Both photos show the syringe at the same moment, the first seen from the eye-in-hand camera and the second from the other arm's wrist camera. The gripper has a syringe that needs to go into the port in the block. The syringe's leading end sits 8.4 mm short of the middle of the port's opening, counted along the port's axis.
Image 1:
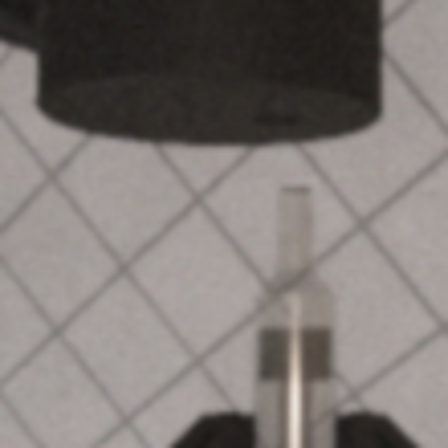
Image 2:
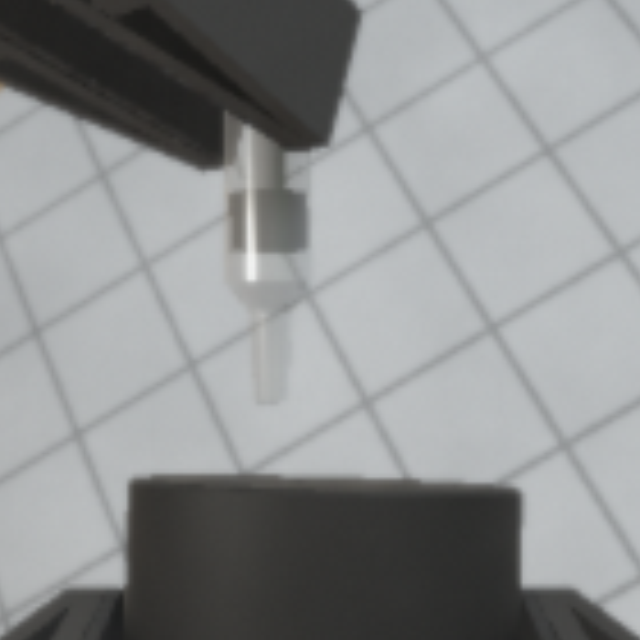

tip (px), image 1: [295, 189]
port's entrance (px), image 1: [276, 119]
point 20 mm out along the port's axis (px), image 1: [275, 285]
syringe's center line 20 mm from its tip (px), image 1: [295, 356]
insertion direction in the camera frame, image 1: [0.00, -1.00, 0.09]
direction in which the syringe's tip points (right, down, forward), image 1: [0.00, -0.99, 0.14]
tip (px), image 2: [270, 401]
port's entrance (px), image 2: [281, 478]
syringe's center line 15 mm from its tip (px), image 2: [269, 265]
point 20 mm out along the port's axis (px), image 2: [286, 295]
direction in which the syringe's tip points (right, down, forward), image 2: [0.01, 1.00, 0.01]
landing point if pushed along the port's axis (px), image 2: [268, 478]
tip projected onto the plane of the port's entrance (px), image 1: [296, 120]
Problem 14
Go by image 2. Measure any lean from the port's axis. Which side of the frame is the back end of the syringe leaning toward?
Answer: Left
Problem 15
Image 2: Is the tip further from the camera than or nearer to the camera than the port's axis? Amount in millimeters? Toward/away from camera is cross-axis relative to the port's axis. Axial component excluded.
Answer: further, 1.9 mm
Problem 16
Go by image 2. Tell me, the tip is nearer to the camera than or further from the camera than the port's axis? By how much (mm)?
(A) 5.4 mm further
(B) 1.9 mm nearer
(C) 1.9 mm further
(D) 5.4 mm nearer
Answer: C
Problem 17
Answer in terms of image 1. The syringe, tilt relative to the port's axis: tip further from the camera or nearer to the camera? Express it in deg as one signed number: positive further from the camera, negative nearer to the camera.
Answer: 3
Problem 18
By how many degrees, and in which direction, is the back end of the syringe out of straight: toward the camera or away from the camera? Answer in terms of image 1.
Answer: 3°, toward the camera
